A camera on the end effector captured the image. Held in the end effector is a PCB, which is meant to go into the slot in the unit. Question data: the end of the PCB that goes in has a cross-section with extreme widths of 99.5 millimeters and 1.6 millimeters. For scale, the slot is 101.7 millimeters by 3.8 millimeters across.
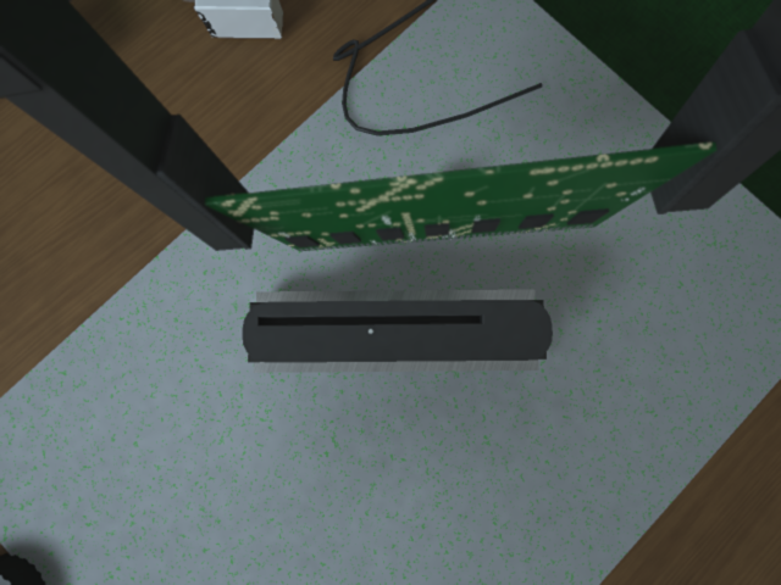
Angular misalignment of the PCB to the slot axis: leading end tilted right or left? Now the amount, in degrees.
Right, 9 degrees
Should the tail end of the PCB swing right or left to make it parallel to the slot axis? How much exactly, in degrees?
Right, 9 degrees
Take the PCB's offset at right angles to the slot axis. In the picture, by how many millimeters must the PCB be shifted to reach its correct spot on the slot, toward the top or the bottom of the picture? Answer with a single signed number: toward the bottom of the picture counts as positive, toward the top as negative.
+27.0 mm
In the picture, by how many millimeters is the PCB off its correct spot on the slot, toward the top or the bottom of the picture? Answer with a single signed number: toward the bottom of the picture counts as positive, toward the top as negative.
-27.0 mm
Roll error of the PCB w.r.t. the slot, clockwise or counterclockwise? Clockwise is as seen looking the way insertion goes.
Counterclockwise
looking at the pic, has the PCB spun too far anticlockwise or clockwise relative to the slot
anticlockwise
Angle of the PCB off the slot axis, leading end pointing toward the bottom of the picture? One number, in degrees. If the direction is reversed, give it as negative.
-1
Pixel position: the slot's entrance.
(370, 320)
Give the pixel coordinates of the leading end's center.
(438, 238)
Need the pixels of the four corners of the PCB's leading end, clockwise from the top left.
(306, 246), (585, 223), (585, 228), (307, 251)
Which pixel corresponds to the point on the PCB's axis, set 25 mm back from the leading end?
(437, 216)
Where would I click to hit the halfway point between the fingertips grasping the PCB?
(436, 208)
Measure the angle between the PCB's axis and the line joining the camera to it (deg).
13 degrees
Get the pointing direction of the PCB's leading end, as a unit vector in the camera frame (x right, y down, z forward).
[0.15, 0.08, 0.99]
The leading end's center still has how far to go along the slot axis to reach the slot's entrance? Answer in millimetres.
Unclear from nearly end-on: probably 39 to 57 mm. A side view would help.
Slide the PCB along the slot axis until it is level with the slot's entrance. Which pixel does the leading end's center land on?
(425, 261)
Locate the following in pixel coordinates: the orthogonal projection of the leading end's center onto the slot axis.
(363, 316)
